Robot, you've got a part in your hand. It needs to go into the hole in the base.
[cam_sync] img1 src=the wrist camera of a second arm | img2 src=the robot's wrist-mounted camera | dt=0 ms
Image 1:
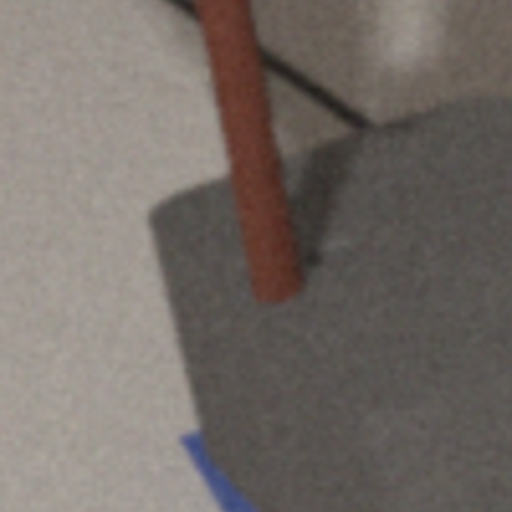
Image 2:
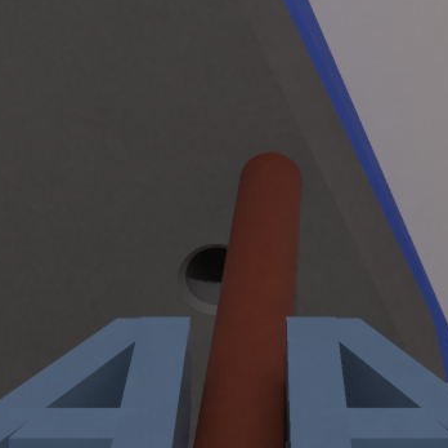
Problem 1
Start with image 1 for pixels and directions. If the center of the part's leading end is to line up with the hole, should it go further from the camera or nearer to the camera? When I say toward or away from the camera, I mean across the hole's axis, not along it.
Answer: further

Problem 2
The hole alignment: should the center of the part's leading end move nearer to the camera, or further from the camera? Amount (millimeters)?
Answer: further, 9.6 mm

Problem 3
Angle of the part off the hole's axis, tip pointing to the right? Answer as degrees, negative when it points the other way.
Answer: -2

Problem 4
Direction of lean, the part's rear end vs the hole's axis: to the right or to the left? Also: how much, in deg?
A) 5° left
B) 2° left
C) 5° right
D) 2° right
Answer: D

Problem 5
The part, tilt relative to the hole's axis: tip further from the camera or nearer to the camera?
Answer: further

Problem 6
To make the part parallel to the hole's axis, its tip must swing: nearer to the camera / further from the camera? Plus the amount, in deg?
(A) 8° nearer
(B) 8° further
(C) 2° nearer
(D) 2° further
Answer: C
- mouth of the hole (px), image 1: (330, 252)
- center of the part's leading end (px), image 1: (279, 291)
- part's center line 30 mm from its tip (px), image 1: (234, 57)
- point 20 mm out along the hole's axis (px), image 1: (296, 101)
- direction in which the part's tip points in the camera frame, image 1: [0.12, 0.94, 0.32]
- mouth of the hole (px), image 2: (216, 279)
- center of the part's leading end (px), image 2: (270, 182)
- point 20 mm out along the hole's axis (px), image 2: (209, 385)
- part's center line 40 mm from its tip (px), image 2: (247, 384)
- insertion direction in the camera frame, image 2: [0.00, -0.26, 0.96]
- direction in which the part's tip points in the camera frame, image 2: [0.04, -0.23, 0.97]
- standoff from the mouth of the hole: 0.3 mm
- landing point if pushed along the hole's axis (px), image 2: (270, 180)
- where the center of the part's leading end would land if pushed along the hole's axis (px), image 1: (279, 294)

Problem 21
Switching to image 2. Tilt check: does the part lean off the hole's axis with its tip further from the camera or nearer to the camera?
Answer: further

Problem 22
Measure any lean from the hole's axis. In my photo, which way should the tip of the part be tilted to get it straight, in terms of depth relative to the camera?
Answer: Toward the camera
